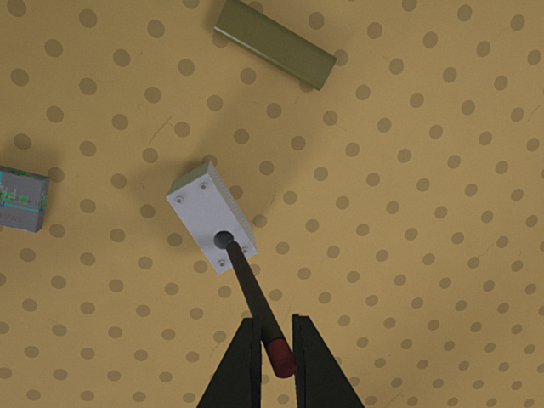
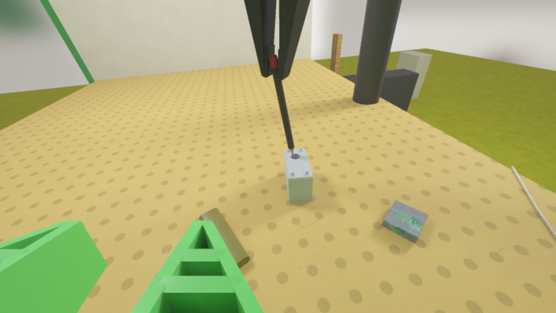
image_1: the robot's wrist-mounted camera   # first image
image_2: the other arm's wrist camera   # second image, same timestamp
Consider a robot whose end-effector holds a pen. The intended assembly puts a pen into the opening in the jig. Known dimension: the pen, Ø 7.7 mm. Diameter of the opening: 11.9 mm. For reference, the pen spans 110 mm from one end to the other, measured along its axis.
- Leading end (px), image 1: [230, 241]
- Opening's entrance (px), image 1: [223, 240]
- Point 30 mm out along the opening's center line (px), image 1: [223, 262]
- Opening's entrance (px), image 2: [295, 156]
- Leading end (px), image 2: [292, 154]
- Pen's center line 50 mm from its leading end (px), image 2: [284, 115]
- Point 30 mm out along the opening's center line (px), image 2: [295, 134]
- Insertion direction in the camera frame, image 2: [0.06, 0.81, 0.59]
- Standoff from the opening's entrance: 2.2 mm
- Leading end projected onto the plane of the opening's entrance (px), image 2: [292, 155]
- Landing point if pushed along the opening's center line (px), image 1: [230, 239]
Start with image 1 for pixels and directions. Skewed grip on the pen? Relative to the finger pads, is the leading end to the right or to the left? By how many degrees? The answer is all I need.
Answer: Left, 14.6°
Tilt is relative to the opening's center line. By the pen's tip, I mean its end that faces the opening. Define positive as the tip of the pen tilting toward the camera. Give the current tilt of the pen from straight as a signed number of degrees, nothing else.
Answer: -1.5
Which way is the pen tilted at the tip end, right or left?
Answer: Left
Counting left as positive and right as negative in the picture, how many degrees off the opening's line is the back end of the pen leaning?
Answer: -8.7°
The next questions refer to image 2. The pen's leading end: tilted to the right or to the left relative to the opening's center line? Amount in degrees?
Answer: Right, 8.5°
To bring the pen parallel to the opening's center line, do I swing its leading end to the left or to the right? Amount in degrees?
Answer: Left, 8.5°
